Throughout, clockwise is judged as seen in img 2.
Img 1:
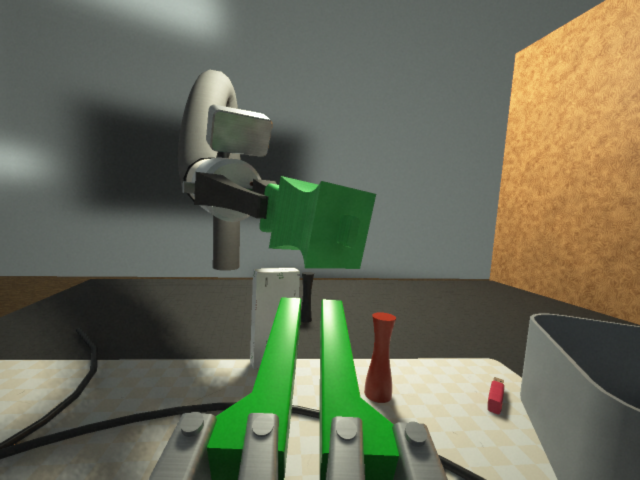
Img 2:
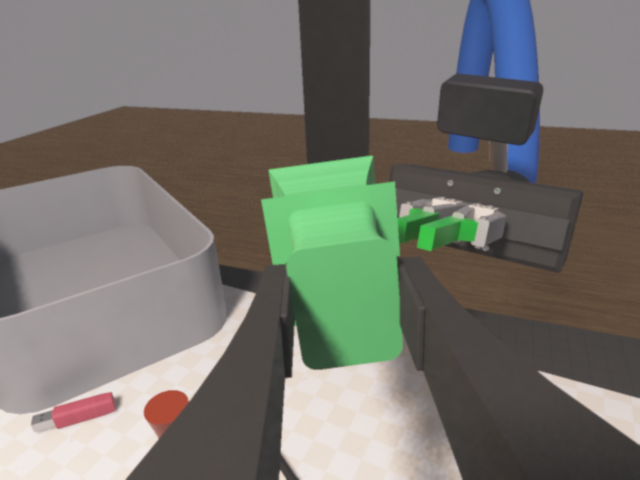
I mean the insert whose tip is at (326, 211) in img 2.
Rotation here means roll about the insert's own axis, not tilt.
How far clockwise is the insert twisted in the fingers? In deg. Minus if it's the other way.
-4
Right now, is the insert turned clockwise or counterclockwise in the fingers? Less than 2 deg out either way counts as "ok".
counterclockwise
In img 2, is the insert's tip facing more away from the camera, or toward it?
away
